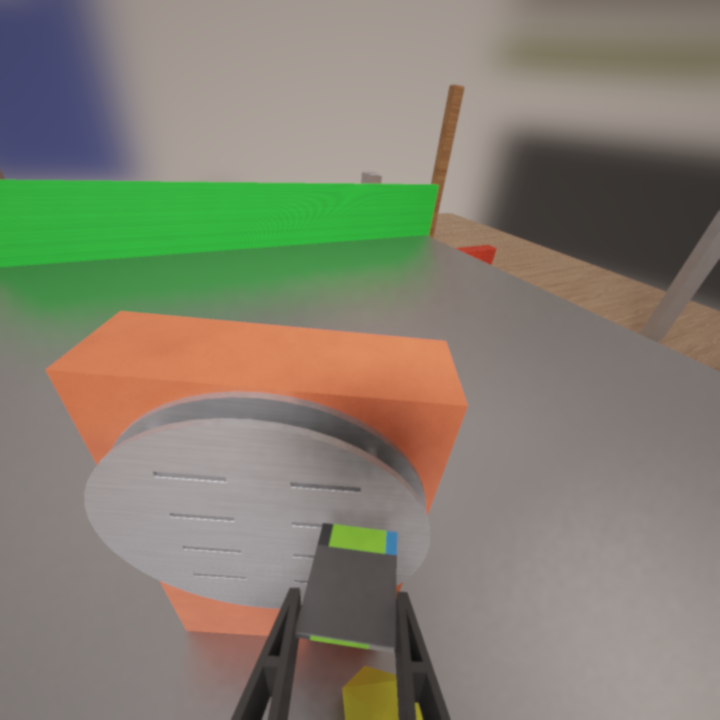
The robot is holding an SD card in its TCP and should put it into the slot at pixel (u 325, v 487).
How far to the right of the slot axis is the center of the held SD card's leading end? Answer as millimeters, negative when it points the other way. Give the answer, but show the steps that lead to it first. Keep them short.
Leading end at [359, 529], slot at [325, 487]
Gap along the axis ≈ 13.8 mm
Pushed straight in, it lands at [360, 491]
Its miss has a component of 35.1 px to the right
Scale that way ≈ 2.83 px/mm
Offset = 35.1 / 2.83 = 12.4 mm
So: 12.4
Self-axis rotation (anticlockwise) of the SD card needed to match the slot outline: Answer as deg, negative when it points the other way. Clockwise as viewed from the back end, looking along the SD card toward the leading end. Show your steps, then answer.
Across its leading end, its midline runs from [323, 524] to [397, 534]
Matched to the slot, that would run from [323, 522] to [396, 535]
So it's rolled about 4° anticlockwise
So: -4
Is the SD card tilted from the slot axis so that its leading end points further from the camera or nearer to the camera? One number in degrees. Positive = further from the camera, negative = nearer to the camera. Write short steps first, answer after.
If it were straight, the SD card would be seen about 61° from end-on
It's seen about 50° from end-on
Its back end leans 61 - 50 = 11° nearer to the camera, so its leading end points further from the camera
So: 11
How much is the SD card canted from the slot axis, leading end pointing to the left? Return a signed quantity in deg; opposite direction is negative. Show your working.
Leading end at [359, 529]
30 mm back along its center line: [345, 633]
If it were straight, that would be at [356, 646]
The difference has a component of 12.8 px to the left
At about 4.06 px/mm, that's 12.8 / 4.06 = 3.2 mm
Its back end leans asin(3.2 / 30) = 6° that way, so its leading end points to the right
So: -6
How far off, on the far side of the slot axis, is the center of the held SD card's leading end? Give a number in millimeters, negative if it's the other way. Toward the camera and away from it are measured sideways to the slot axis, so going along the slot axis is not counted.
0.8
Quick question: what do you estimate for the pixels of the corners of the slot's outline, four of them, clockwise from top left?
[290, 482], [361, 487], [360, 492], [290, 487]
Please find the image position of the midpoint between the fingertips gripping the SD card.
[348, 604]
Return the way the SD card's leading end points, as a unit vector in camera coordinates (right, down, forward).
[0.11, -0.40, 0.91]
